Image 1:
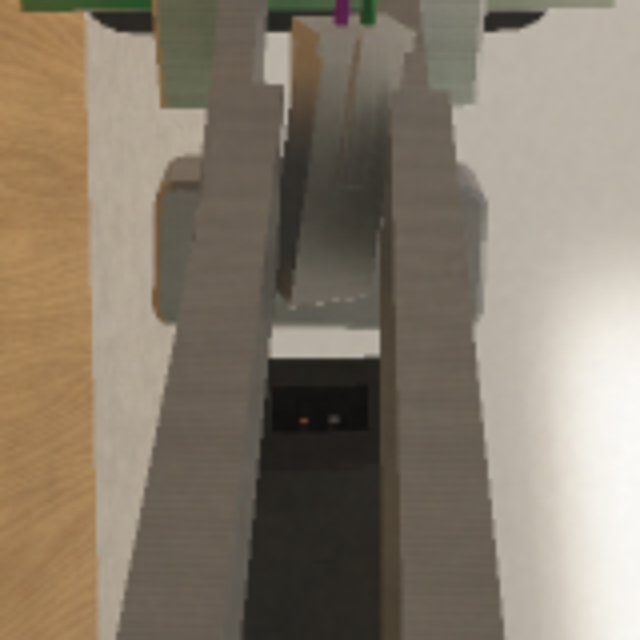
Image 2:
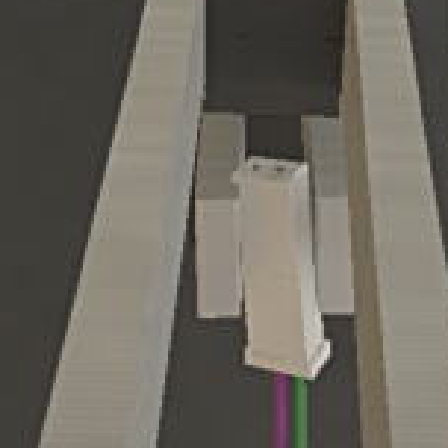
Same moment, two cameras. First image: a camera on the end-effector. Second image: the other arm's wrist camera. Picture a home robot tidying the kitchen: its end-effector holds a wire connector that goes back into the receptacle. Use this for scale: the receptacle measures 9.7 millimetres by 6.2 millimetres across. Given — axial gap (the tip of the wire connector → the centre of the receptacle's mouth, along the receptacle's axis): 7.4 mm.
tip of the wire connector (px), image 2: (269, 167)
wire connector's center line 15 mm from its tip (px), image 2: (279, 269)

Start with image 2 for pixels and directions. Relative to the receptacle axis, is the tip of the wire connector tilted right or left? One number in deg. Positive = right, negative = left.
-7

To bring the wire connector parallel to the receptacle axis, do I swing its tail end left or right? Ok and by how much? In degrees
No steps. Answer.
7 degrees left
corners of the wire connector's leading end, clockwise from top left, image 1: (267, 283), (344, 273), (369, 298), (289, 309)

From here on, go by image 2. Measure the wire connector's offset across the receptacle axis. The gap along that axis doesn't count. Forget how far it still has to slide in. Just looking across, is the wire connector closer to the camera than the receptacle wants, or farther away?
closer

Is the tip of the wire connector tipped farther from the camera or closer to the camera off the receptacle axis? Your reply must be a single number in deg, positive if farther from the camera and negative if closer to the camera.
12
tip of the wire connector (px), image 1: (318, 290)
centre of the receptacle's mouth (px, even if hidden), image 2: (273, 86)
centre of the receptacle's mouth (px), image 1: (319, 408)

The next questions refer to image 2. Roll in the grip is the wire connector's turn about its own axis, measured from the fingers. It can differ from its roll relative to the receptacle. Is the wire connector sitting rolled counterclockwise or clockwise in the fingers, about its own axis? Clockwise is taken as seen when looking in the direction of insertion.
counterclockwise
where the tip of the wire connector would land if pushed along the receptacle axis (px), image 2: (270, 122)
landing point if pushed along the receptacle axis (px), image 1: (318, 347)
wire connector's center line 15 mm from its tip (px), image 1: (336, 152)
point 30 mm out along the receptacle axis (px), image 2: (266, 255)
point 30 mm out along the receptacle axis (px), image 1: (317, 150)

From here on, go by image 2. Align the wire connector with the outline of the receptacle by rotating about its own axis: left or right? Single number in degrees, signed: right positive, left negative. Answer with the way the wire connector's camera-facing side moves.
26
